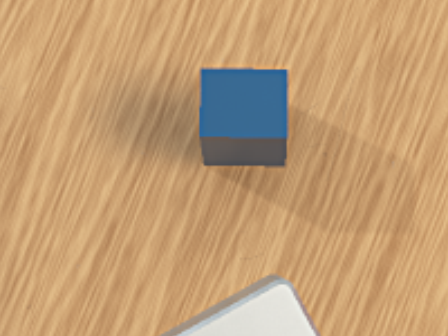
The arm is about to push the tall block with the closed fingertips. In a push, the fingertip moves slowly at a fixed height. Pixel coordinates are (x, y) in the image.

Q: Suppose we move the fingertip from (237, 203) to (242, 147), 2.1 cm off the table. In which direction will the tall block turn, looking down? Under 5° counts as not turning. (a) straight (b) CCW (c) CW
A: a
